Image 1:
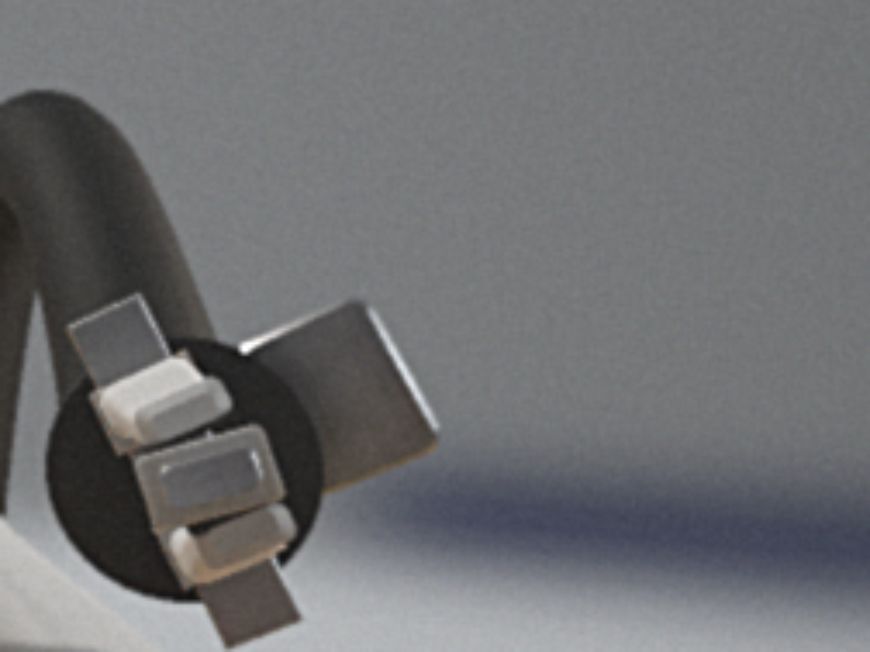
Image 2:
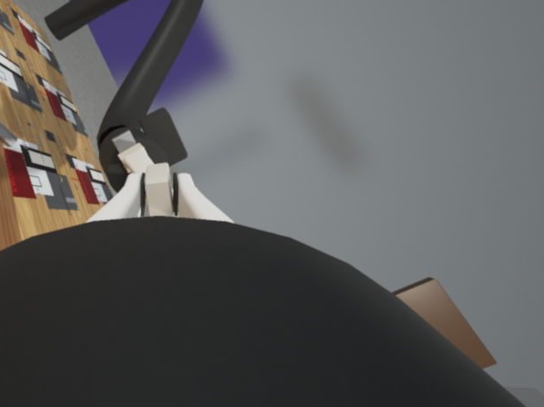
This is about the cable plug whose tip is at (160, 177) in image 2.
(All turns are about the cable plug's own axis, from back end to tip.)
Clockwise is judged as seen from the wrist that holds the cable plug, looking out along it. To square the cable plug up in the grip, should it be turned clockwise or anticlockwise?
clockwise
